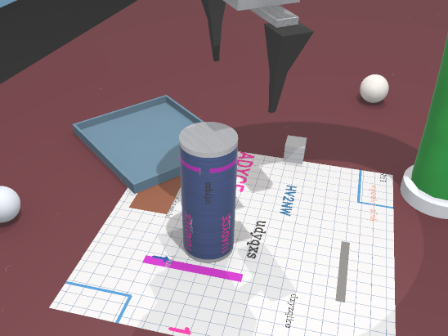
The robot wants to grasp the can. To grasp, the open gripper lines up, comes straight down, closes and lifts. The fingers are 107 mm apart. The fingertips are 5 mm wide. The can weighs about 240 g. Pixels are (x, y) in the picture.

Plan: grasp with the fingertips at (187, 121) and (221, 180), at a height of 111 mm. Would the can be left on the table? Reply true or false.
false
